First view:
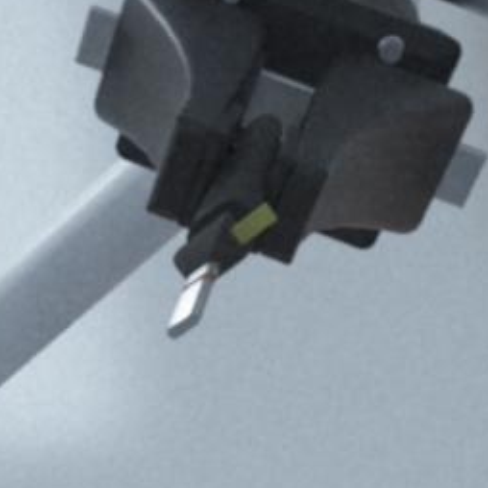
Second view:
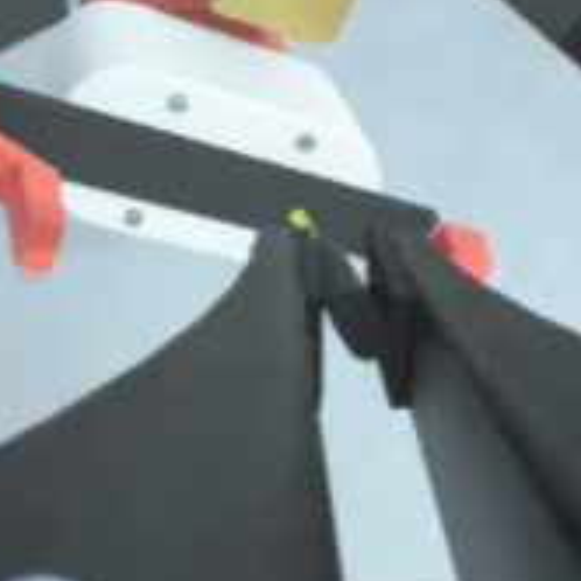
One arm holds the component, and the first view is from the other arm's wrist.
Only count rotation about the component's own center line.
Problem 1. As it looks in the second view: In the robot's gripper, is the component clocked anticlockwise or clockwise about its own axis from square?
Anticlockwise
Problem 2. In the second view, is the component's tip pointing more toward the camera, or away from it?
Away
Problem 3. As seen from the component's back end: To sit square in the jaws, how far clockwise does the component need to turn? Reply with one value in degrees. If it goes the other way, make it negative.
32
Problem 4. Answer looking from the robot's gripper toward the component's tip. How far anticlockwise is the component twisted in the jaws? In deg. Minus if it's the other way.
32
